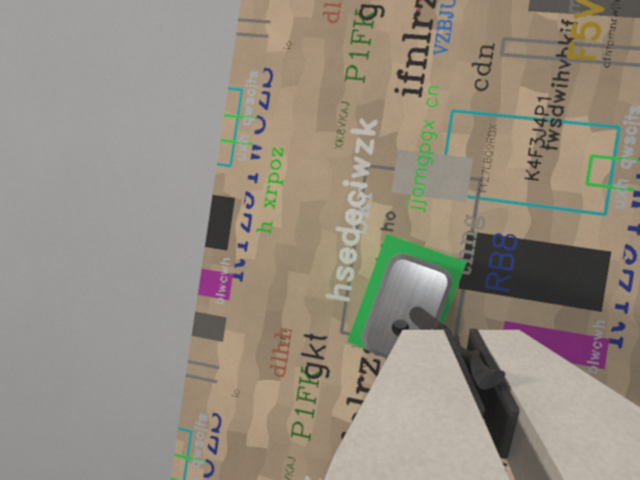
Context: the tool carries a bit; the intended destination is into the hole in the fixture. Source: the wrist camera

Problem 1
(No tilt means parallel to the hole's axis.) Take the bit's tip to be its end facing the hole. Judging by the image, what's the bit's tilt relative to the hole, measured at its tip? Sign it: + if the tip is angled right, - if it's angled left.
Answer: -10°
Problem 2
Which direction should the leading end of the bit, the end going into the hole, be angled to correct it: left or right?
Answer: right
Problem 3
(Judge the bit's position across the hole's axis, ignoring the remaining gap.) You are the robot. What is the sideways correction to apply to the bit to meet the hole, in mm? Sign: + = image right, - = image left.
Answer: -4.4 mm
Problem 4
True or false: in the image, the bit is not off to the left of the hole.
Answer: True
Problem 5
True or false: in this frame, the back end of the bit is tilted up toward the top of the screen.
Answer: False
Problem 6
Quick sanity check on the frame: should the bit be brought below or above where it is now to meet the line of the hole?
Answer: Below
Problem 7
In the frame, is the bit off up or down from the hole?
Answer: up
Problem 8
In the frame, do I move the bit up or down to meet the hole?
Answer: down
